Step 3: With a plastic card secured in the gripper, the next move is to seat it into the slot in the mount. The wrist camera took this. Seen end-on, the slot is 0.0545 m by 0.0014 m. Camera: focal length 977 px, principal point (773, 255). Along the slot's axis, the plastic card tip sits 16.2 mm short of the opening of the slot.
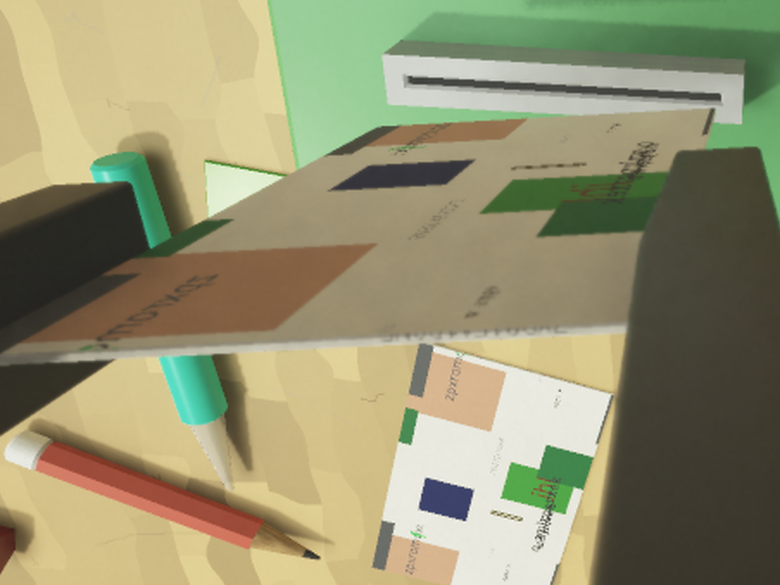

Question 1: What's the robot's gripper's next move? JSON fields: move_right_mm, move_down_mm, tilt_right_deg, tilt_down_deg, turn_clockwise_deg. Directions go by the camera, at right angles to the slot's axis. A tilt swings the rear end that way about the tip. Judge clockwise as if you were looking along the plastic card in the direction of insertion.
{"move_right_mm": -0.2, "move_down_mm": 0.1, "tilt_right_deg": 0, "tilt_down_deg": 7, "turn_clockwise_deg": 7}

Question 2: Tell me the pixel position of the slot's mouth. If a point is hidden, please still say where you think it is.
(564, 89)

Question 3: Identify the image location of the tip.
(546, 119)

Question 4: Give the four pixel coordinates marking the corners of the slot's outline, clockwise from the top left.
(411, 77), (716, 94), (715, 102), (412, 85)

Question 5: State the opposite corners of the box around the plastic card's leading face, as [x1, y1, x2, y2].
[386, 108, 707, 131]

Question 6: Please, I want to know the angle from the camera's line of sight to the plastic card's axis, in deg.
17

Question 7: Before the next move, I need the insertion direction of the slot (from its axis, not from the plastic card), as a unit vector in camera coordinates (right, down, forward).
[0.00, -0.45, 0.89]

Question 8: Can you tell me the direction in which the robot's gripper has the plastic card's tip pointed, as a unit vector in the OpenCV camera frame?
[0.00, -0.33, 0.94]

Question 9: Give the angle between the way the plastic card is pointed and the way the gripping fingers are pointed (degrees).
0

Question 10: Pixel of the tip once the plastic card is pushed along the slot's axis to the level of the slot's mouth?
(565, 89)

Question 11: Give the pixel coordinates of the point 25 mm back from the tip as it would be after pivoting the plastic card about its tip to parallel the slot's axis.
(509, 179)
